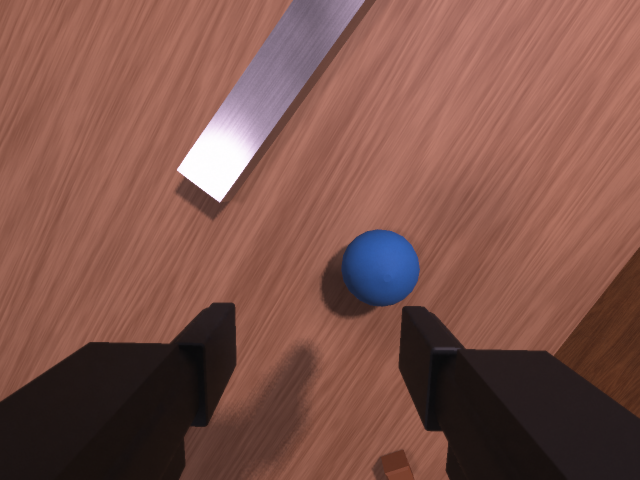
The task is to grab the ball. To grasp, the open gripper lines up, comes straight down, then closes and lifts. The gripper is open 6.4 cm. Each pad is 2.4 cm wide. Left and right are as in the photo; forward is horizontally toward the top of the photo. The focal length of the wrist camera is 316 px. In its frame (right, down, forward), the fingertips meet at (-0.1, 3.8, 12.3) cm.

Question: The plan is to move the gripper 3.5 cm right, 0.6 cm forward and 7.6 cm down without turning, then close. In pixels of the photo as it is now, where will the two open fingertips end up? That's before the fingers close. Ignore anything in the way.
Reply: (323, 270) and (426, 272)

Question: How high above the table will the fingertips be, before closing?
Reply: 2.8 cm

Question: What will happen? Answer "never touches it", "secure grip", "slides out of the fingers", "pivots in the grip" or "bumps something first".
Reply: secure grip
